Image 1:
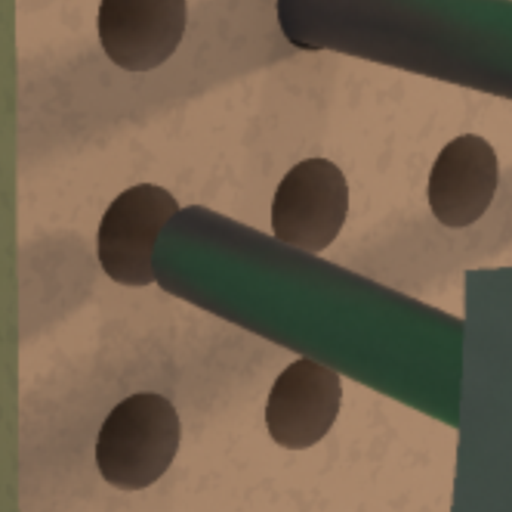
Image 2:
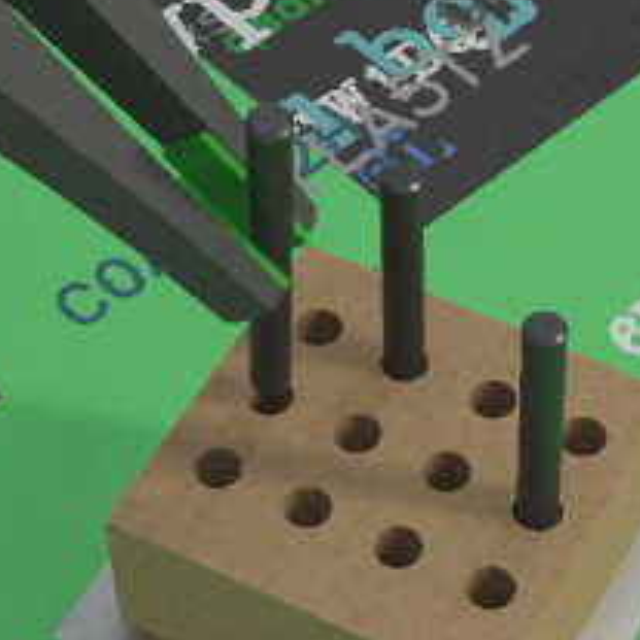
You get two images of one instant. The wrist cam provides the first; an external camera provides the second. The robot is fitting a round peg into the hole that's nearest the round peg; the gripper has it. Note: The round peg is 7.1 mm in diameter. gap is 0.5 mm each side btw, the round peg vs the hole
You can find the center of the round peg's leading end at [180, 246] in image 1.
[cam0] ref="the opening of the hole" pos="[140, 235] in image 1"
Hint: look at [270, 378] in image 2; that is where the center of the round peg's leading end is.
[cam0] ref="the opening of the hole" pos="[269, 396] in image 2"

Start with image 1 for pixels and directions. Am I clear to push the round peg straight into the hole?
No. Swing the round peg's back end 2° up in the image and 8° towards the camera, pivoting on its tip. Then push it straight in.
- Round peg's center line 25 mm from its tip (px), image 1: [419, 355]
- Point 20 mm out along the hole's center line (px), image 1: [302, 298]
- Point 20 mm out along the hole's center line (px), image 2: [263, 321]
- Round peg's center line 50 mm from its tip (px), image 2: [269, 215]
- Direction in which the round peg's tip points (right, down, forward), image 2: [-0.05, 0.56, 0.82]
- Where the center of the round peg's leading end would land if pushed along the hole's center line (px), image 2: [271, 396]
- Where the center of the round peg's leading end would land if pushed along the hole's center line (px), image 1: [143, 232]
